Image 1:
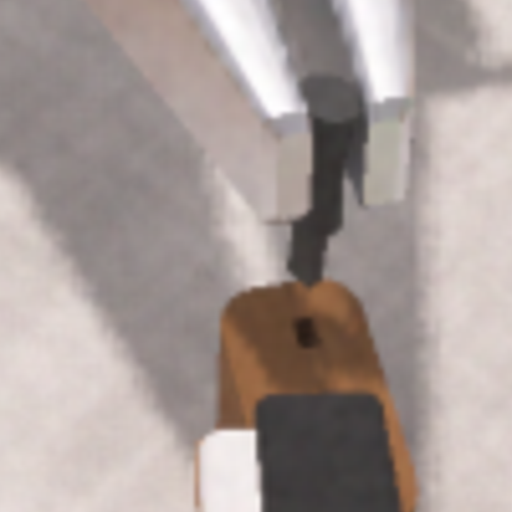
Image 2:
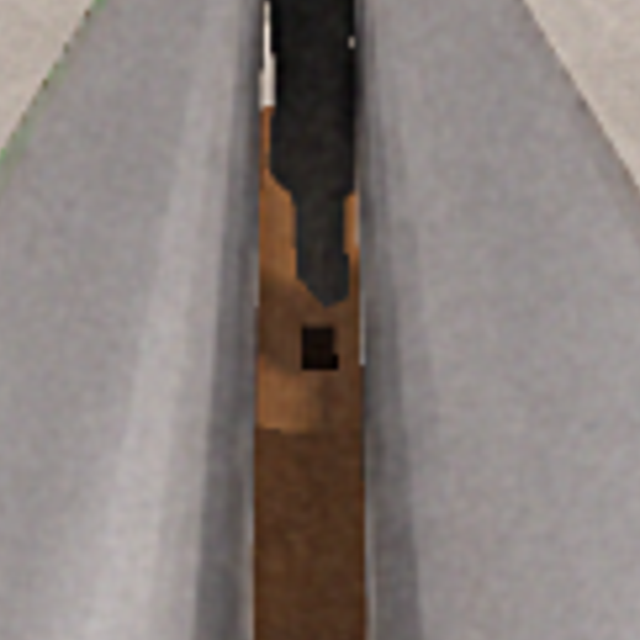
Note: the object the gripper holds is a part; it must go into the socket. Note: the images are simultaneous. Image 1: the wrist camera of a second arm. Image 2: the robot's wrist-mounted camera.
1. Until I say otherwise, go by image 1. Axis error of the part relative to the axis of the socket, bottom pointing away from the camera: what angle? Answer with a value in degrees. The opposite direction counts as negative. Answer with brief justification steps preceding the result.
Bottom at (304, 276)
30 mm back along its center line: (326, 117)
If it were straight, that would be at (317, 119)
The difference has a component of 2.7 px away from the camera
At about 6.49 px/mm, that's 2.7 / 6.49 = 0.4 mm
Its back end leans asin(0.4 / 30) = 1° that way, so its bottom points towards the camera
Answer: -1

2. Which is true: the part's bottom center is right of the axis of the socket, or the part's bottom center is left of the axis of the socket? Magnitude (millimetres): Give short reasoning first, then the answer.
Bottom at (304, 276), socket at (306, 332)
Gap along the axis ≈ 9.0 mm
Pushed straight in, it lands at (300, 318)
Its miss has a component of 7.0 px left
Scale that way ≈ 7.8 px/mm
Offset = 7.0 / 7.8 = 0.9 mm
Answer: Left, 0.9 mm

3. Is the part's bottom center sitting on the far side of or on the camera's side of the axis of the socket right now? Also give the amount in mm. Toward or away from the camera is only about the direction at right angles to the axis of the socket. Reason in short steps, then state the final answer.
Image 1: bottom at (304, 276), socket at (306, 332)
Image 2: bottom at (322, 287), socket at (319, 347)
Let g be the gap along the axis, d the offset away from image 1's camera, and s the offset to the right in image 1
s ≈ -0.9 mm
In image 1 it looks 7.1 mm out along the axis: 0.59 g + 0.81 d = 7.1
In image 2 it looks 4.5 mm out along the axis: 0.68 g - 0.7 d + 0.22 s = 4.5
Solving: g = 9.1 mm, d = 2.1 mm
Answer: Far side, 2.1 mm

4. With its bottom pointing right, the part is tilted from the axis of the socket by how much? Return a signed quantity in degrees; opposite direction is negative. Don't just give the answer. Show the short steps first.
Bottom at (304, 276)
30 mm back along its center line: (326, 117)
If it were straight, that would be at (317, 119)
The difference has a component of 8.8 px right
At about 8.71 px/mm, that's 8.8 / 8.71 = 1.0 mm
Its back end leans asin(1.0 / 30) = 2° that way, so its bottom points left
Answer: -2
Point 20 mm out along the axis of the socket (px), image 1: (314, 236)
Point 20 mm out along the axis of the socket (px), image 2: (320, 158)
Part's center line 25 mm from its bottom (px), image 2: (310, 27)
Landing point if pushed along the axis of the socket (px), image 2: (322, 369)

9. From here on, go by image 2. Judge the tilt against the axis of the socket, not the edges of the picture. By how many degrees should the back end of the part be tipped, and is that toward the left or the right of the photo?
2°, toward the right.

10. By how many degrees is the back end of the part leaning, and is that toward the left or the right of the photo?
2°, toward the left.
